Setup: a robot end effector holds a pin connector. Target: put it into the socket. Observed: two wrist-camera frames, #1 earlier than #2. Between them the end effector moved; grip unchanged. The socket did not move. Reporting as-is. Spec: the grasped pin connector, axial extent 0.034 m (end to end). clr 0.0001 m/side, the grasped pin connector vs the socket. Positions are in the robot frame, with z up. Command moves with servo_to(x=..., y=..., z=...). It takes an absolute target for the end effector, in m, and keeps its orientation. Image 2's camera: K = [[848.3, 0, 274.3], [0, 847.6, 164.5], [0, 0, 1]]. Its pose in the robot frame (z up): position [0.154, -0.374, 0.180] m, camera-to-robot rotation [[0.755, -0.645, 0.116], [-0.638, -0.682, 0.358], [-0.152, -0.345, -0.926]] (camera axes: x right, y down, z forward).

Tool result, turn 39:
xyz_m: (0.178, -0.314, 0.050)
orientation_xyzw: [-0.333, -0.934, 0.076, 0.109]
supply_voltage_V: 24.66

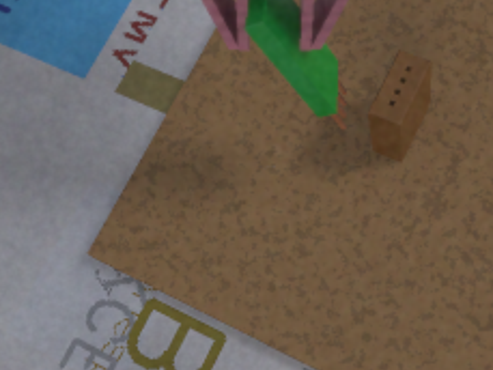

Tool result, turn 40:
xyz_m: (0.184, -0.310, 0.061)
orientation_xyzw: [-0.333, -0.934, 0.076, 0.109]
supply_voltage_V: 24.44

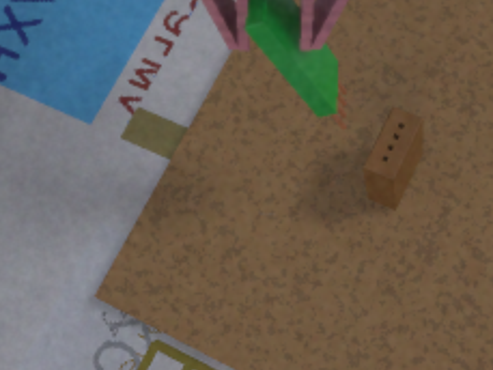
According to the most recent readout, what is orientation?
[-0.333, -0.934, 0.076, 0.109]
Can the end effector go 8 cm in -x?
servo_to(x=0.104, y=-0.310, z=0.061)
